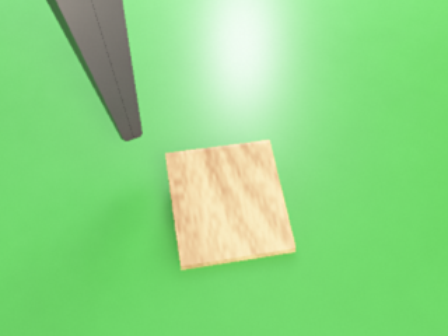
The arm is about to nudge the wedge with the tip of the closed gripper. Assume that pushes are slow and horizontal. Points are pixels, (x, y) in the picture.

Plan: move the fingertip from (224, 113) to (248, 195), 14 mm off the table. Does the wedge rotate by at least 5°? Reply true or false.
true
